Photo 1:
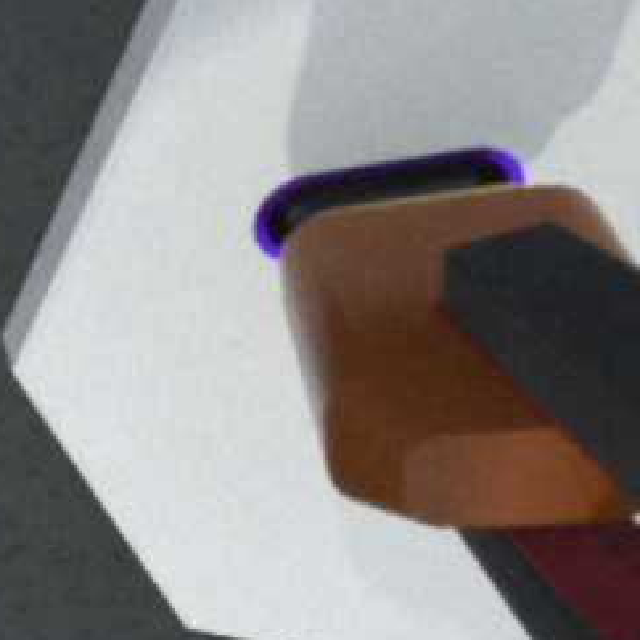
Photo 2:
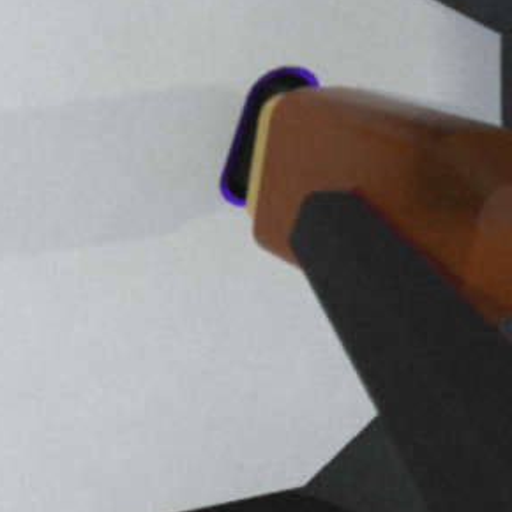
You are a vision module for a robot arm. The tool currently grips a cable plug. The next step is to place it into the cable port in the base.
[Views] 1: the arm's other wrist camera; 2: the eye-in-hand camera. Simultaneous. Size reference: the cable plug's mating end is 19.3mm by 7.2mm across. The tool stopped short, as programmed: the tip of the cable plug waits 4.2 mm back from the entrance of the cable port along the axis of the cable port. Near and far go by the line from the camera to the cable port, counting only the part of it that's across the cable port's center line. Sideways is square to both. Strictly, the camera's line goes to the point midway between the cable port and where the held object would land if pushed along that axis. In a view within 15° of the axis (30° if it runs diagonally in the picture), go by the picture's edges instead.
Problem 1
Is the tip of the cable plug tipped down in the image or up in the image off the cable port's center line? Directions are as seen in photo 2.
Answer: down

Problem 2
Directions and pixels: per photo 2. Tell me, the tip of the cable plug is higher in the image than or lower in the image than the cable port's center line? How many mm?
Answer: 1.3 mm lower

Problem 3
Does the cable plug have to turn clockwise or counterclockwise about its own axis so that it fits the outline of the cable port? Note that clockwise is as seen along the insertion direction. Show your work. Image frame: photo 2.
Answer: Across its tip, its midline runs from (266, 223) to (288, 91)
Matched to the cable port, that would run from (261, 223) to (293, 91)
So it's rolled about 4° counterclockwise
Final answer: clockwise
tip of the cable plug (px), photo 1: (418, 230)
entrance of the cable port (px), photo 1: (385, 207)
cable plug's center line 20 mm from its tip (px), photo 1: (468, 341)
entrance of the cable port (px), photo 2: (268, 139)
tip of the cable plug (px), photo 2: (277, 159)
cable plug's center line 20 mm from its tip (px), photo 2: (378, 200)
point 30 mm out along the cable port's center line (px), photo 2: (392, 237)
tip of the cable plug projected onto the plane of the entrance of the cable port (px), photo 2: (262, 147)
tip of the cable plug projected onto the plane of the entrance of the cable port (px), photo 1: (401, 207)

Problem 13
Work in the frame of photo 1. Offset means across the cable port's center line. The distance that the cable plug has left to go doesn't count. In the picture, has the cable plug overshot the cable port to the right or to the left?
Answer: It has overshot to the right.

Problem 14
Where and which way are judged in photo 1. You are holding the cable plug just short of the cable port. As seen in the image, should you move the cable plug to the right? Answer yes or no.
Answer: No
